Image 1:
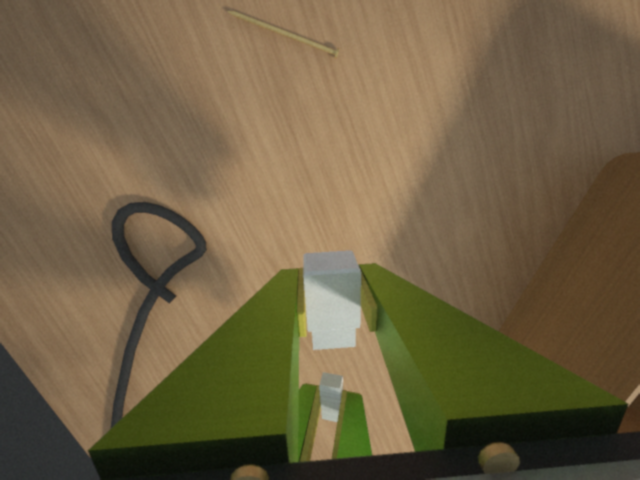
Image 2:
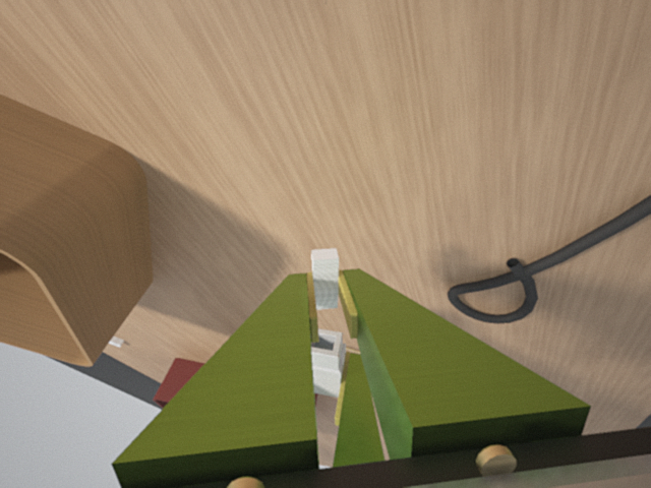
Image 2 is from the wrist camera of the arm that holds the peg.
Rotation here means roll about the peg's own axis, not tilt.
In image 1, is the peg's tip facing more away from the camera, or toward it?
toward
